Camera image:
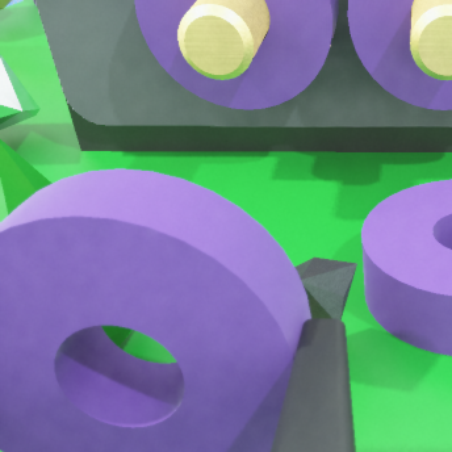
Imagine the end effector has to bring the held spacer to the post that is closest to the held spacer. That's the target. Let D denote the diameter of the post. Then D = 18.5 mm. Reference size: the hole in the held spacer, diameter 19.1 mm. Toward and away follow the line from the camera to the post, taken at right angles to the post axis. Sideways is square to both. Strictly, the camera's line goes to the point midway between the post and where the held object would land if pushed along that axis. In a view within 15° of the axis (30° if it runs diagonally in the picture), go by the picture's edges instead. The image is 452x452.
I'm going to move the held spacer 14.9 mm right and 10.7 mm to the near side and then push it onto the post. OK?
No. That move goes the wrong way. Tilt the held spacer's rear end 3 degrees right and 5 degrees to the far side, pivoting on its leading end. Shift the held spacer 14.9 mm left and 10.7 mm to the near side. Then push it straight on.
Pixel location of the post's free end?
(214, 45)
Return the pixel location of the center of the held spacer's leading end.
(154, 317)
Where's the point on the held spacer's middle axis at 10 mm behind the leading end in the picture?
(135, 351)
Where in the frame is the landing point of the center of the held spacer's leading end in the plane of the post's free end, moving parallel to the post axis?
(249, 113)
